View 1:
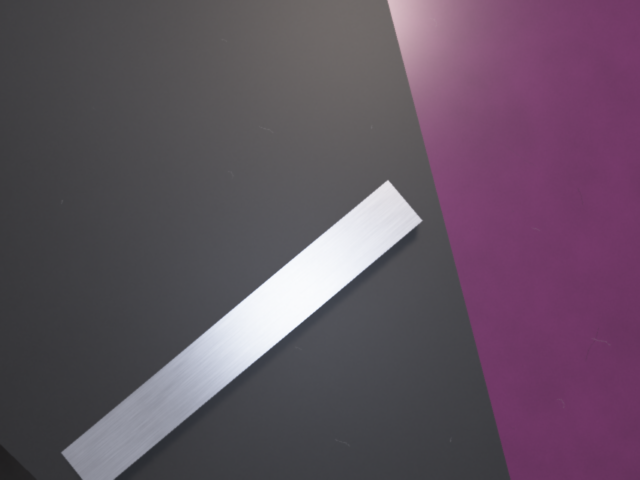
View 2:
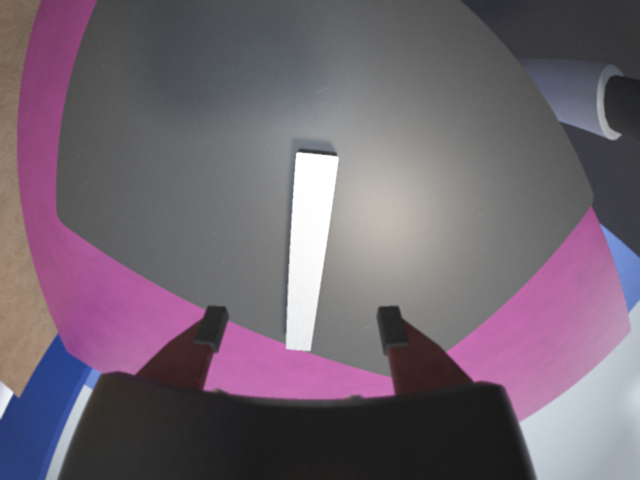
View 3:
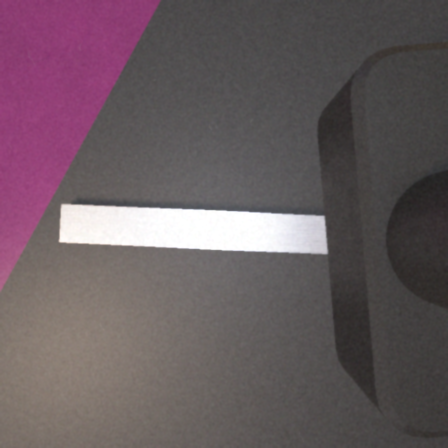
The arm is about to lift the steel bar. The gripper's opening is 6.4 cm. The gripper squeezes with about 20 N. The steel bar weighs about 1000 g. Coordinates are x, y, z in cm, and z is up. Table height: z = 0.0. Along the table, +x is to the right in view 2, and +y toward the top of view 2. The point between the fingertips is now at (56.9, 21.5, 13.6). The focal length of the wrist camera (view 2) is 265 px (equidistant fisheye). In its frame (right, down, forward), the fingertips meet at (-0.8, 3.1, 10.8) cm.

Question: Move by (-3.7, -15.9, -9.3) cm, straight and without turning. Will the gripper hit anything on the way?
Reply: No.

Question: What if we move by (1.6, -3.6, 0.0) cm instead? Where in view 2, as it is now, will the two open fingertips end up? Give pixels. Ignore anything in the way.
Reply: (273, 358) and (395, 355)

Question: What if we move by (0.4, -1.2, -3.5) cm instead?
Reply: (256, 280) and (371, 279)
